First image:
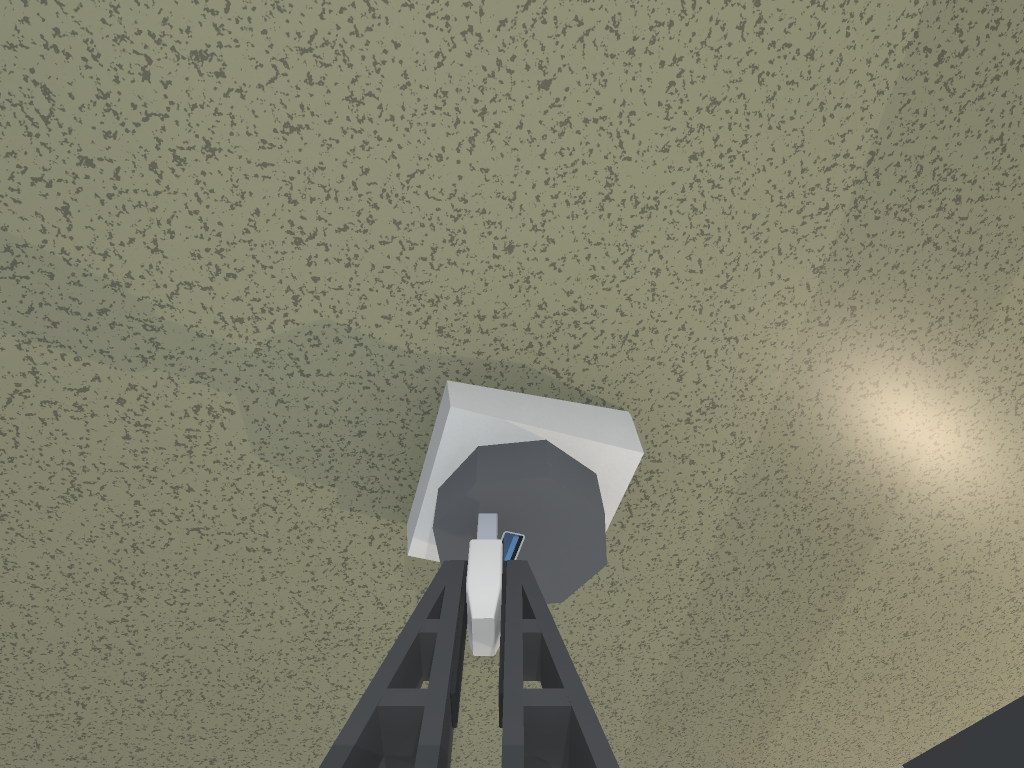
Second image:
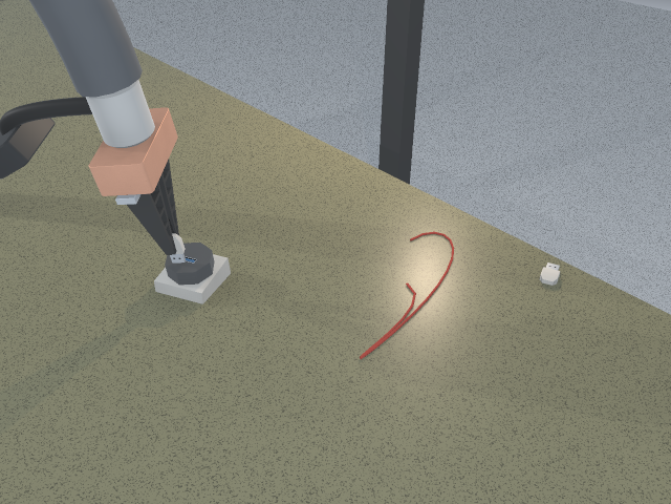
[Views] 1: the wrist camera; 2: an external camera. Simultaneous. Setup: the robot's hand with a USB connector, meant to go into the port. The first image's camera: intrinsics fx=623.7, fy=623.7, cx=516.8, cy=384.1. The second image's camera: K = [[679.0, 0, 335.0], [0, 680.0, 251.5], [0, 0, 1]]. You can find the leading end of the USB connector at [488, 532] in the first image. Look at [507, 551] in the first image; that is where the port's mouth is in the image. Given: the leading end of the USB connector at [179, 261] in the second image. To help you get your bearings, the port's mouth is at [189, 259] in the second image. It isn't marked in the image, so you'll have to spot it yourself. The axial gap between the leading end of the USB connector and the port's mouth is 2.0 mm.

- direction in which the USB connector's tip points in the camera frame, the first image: [-0.01, -0.43, 0.90]
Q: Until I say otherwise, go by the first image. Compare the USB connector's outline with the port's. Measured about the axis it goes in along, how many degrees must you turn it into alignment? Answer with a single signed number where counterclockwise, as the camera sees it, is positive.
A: -17 degrees
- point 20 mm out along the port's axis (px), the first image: [508, 615]
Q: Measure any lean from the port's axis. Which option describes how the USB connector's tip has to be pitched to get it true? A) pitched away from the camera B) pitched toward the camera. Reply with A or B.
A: B
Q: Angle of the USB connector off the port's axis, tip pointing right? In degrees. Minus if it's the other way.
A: 1
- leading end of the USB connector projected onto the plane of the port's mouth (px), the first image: [488, 527]
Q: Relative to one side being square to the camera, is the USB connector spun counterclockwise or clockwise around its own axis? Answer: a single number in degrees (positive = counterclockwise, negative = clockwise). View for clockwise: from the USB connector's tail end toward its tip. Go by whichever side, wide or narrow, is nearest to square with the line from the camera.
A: 3
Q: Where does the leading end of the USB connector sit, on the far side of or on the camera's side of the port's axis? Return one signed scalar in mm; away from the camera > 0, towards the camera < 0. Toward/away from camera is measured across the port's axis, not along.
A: -8.1
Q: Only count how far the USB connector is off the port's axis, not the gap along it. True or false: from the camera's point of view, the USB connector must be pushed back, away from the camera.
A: True
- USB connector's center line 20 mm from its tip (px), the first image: [485, 593]
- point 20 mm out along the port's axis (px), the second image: [185, 243]
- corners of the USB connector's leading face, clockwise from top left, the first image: [478, 512], [497, 512], [498, 552], [479, 552]
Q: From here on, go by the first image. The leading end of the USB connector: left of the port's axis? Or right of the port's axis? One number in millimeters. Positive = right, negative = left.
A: -4.8
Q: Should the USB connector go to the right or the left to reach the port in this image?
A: The right
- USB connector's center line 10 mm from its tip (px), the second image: [176, 253]
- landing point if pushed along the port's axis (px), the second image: [179, 263]
